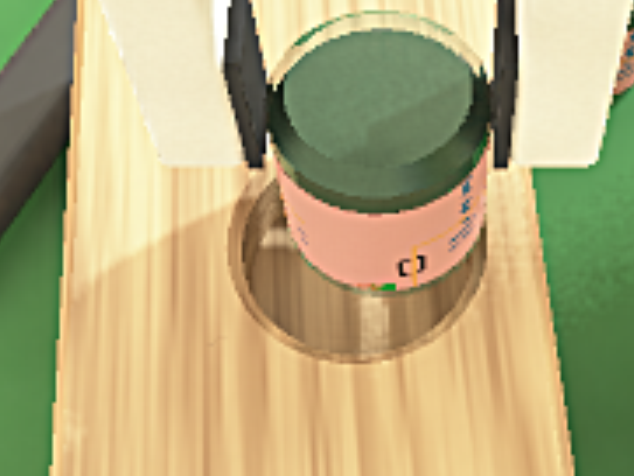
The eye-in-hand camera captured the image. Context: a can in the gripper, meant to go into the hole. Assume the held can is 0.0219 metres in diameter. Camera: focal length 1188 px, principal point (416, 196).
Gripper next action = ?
Swing the can's top 3° toward the viewer, pivoting on its leading end. Shift the can 3.4 mm to the left and 2.4 mm toward the viewer. Then slide it straight in.

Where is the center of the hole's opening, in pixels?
(357, 239)

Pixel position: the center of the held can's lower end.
(386, 217)

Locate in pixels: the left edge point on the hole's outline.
(240, 244)

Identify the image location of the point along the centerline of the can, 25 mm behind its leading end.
(377, 89)

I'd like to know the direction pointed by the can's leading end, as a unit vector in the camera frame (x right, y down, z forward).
[0.01, 0.50, 0.87]

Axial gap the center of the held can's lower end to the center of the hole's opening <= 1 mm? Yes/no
yes

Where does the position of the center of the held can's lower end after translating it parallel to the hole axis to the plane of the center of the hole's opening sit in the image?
(386, 219)

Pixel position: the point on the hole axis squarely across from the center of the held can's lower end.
(357, 237)

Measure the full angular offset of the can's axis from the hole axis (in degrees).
3°
